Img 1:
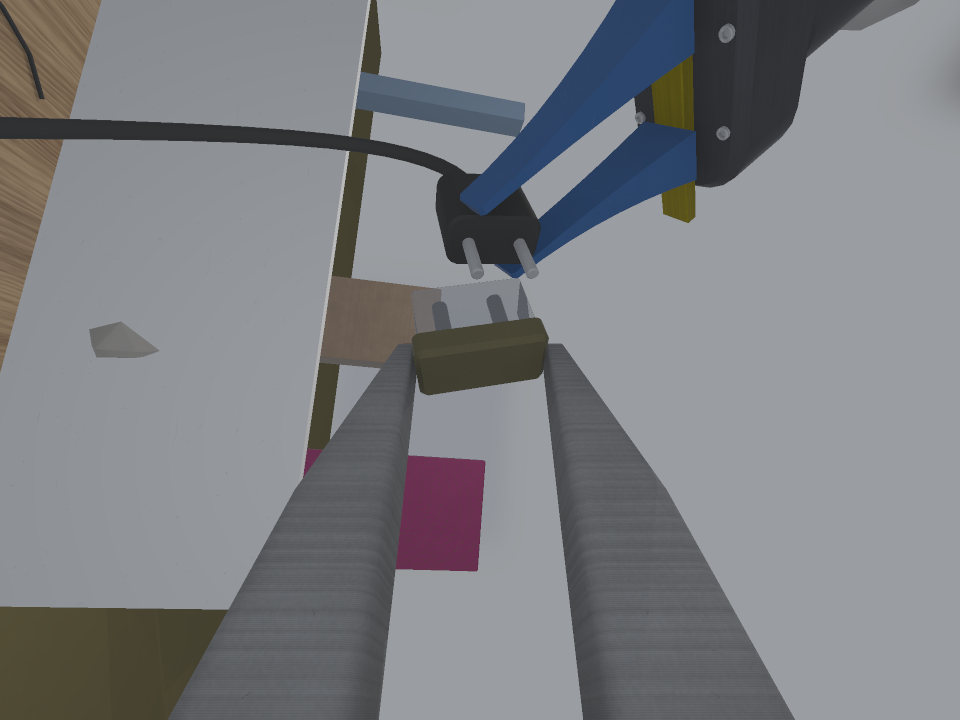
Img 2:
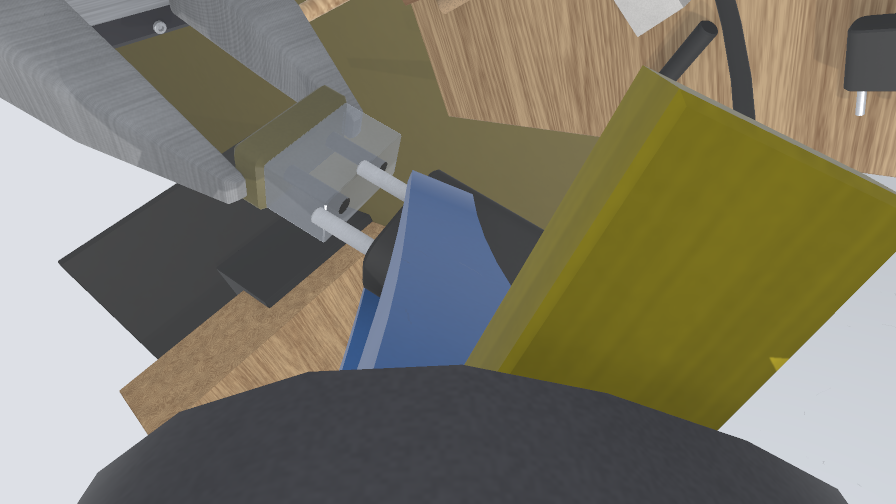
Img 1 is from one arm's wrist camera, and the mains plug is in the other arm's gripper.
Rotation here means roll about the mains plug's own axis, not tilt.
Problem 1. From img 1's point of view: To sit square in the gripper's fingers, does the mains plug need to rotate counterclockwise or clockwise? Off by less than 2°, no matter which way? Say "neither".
counterclockwise

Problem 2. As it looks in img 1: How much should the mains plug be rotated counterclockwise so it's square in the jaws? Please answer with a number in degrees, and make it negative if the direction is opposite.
32
